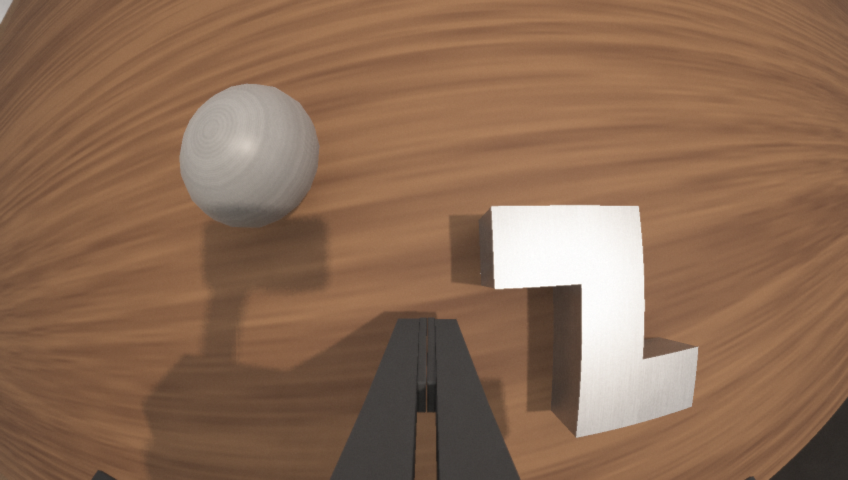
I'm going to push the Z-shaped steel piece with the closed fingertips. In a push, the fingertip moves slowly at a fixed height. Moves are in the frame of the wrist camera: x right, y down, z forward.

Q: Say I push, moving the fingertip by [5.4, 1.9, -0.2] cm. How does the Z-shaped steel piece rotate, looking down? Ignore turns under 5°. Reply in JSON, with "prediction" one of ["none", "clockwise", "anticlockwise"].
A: {"prediction": "anticlockwise"}

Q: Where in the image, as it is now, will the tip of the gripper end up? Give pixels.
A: [585, 380]
